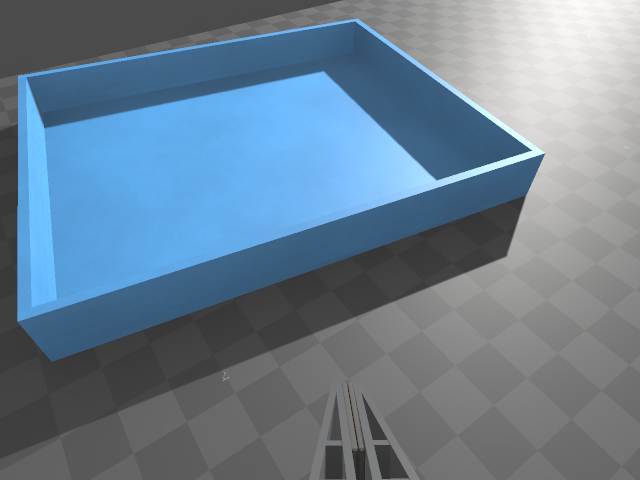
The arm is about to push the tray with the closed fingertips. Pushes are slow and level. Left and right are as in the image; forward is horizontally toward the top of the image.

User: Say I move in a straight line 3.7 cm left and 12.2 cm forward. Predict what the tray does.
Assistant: It slides along with almost no turn.

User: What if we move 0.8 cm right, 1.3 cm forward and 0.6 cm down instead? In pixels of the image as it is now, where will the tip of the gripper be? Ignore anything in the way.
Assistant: [367, 374]

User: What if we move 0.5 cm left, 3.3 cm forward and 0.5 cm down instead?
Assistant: [329, 319]
